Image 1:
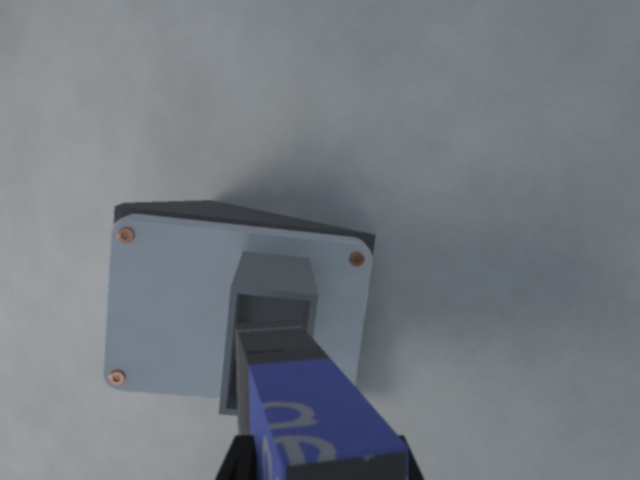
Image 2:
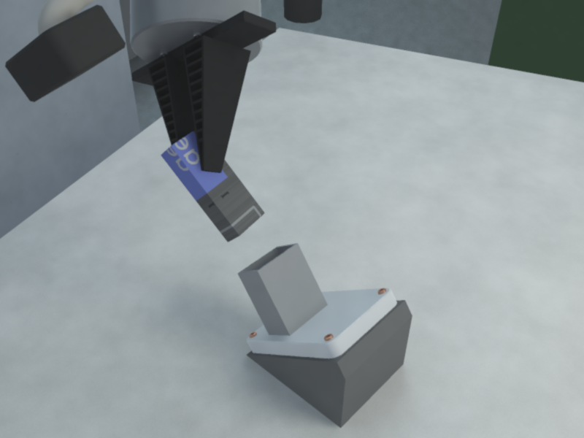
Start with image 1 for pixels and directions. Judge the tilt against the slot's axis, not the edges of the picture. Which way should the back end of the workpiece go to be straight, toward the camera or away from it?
Away from the camera, by 7.2°.
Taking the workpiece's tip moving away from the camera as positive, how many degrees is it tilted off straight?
7.2°
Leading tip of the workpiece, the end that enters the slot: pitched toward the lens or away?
Away
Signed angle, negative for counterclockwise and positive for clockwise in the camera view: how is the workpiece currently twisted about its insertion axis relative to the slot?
-7.0°
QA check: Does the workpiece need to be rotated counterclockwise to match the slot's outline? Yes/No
No
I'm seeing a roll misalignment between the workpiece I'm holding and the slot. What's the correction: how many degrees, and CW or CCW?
7.0° CW
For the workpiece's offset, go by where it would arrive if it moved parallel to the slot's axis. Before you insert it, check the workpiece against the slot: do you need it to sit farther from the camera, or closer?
Farther
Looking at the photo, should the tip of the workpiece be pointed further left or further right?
It should be pointed further right.
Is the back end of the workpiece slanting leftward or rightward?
It slants rightward.
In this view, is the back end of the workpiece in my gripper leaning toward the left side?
No
